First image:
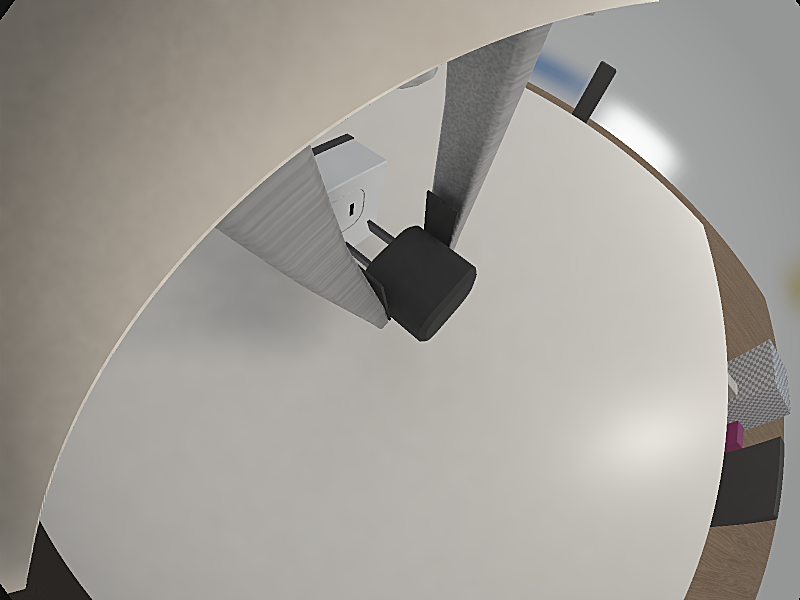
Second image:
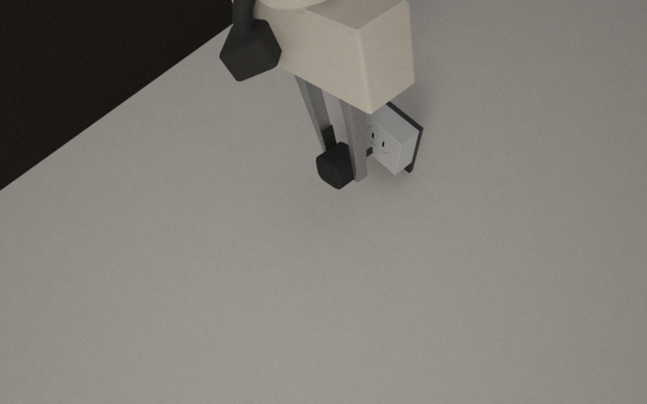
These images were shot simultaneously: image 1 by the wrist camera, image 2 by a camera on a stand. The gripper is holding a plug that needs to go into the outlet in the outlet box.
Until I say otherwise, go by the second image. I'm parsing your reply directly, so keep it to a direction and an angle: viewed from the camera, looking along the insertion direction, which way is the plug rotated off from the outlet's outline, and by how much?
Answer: counterclockwise 16°

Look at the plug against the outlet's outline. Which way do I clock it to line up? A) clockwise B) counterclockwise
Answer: A

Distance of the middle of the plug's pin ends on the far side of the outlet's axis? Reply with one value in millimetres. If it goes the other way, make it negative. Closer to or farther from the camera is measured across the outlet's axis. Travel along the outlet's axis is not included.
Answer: 0.8

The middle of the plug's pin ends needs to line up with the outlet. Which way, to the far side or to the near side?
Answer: Near side

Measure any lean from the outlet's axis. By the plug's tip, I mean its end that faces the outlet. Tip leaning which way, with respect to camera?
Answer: Away from the camera.

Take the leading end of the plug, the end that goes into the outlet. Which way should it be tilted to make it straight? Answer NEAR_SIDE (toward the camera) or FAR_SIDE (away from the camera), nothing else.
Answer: NEAR_SIDE

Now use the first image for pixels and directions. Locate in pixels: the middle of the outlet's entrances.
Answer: (340, 216)

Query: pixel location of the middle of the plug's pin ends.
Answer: (357, 235)

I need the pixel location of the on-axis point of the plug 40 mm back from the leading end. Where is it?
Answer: (436, 297)

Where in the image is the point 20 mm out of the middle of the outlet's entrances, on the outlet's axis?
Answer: (374, 245)

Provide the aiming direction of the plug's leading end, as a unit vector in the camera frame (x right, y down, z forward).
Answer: [-0.74, -0.61, 0.27]

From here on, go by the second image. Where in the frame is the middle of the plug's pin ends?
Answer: (367, 146)

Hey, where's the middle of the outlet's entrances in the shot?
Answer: (378, 139)

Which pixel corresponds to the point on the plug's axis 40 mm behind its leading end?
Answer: (332, 169)

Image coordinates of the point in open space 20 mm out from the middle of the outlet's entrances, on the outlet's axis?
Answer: (361, 152)

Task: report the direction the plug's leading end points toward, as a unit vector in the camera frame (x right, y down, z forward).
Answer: [0.75, -0.53, 0.39]

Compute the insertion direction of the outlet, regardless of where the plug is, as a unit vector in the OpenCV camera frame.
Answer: [0.75, -0.57, 0.33]

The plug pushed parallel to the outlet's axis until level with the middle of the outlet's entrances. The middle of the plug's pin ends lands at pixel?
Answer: (377, 139)

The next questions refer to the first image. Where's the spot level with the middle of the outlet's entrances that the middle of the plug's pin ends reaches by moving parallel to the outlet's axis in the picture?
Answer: (337, 218)
